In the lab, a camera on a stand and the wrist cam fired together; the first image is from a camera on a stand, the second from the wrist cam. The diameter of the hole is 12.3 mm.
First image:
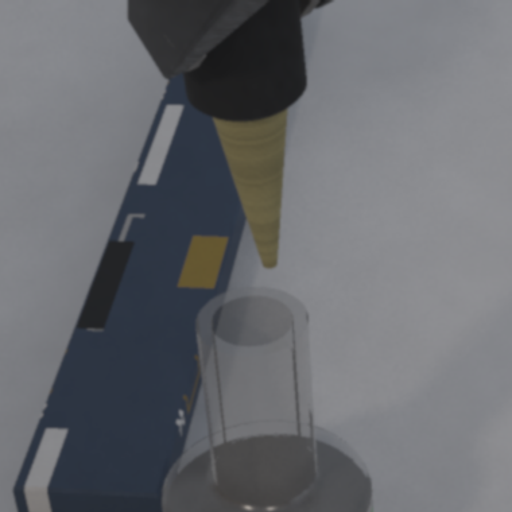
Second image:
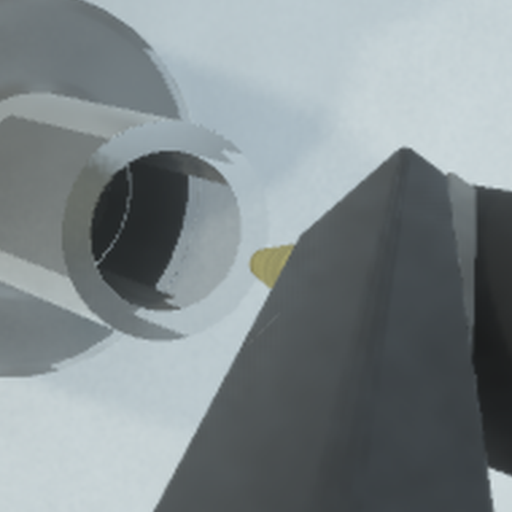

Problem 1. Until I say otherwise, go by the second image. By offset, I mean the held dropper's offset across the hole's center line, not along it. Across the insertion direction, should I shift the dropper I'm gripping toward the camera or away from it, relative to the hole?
I should shift it toward the camera.
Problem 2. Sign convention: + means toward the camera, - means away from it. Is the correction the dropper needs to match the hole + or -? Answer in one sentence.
The correction is +.
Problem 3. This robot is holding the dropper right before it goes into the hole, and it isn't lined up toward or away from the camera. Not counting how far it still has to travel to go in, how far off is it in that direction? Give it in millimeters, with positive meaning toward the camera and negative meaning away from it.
-5.2 mm
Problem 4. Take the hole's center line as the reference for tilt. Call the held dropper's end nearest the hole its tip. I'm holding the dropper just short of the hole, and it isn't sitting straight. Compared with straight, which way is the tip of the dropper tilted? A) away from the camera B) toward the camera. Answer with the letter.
A
